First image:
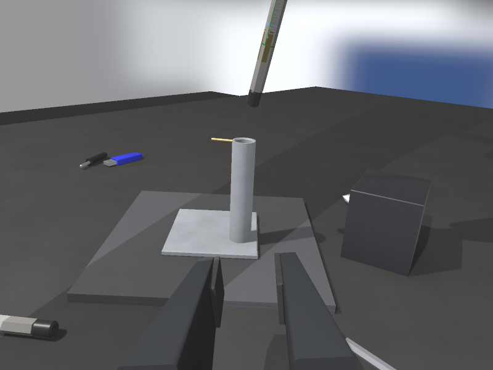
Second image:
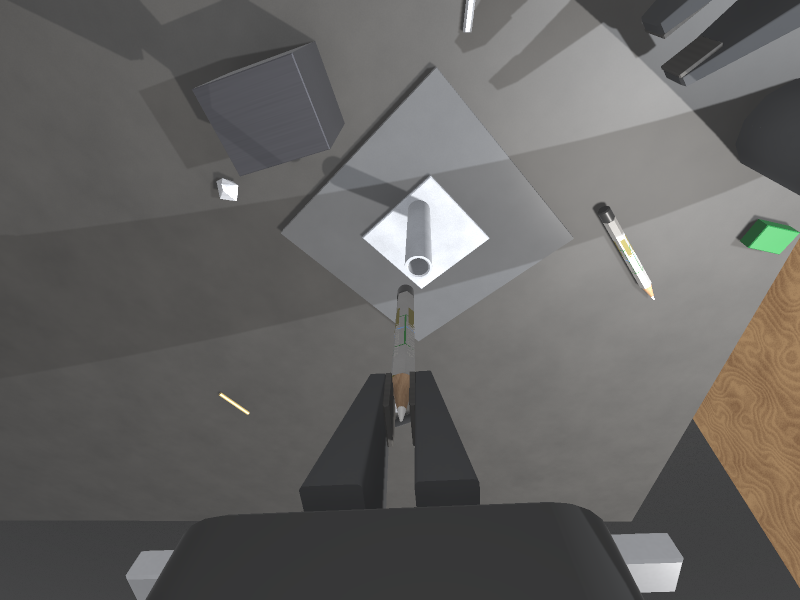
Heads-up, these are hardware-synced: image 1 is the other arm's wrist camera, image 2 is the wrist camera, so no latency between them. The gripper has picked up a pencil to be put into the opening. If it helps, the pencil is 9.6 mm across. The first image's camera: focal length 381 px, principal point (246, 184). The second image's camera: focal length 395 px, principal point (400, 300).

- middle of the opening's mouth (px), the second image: (418, 267)

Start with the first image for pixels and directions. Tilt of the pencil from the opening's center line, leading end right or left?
left
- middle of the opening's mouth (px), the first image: (244, 140)
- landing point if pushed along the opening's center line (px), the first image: (250, 139)
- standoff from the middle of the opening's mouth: 25.4 mm
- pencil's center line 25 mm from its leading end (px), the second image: (405, 308)
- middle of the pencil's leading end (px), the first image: (252, 104)
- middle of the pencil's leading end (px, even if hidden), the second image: (405, 291)
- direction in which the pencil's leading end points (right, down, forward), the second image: [0.03, -0.37, 0.93]
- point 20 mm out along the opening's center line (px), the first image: (245, 113)
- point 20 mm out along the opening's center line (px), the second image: (418, 286)

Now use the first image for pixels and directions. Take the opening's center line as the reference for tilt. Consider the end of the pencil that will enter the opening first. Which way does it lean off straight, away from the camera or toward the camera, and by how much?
Away from the camera, 12°

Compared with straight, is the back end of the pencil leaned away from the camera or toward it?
Toward the camera
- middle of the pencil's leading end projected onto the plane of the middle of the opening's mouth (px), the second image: (406, 267)

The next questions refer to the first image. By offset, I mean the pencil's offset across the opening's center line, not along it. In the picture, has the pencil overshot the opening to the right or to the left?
It has overshot to the right.

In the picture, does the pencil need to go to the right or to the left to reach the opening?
It needs to go to the left.
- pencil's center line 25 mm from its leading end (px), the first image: (261, 71)
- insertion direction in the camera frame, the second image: [0.04, -0.62, 0.78]

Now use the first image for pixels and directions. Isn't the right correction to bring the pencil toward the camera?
Yes
